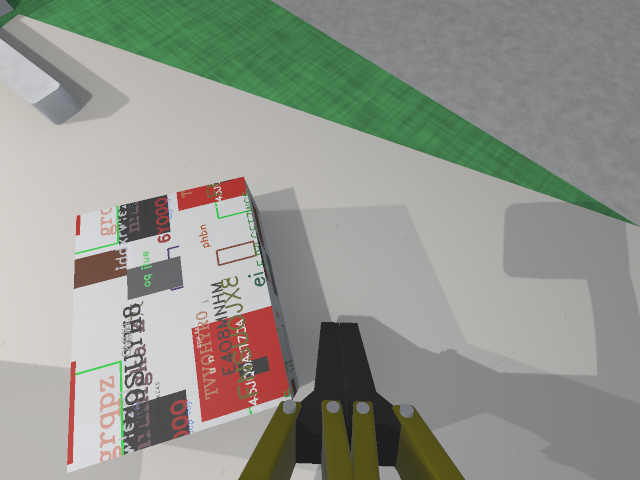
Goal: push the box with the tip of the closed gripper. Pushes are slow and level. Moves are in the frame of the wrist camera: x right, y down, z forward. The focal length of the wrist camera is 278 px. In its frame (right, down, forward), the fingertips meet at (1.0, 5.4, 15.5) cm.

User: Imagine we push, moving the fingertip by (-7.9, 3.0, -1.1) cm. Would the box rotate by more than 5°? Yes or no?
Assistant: Yes
